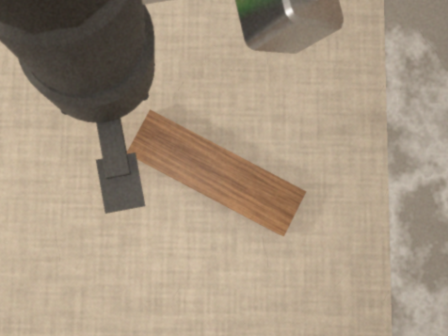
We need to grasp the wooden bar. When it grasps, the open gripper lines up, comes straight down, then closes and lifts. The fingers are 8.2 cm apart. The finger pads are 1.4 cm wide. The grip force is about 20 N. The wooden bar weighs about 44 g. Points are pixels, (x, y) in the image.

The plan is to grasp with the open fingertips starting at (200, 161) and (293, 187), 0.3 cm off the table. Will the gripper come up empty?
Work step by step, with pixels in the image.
Way in: a finger hits the wooden bar at (297, 187).
Answer: Yes
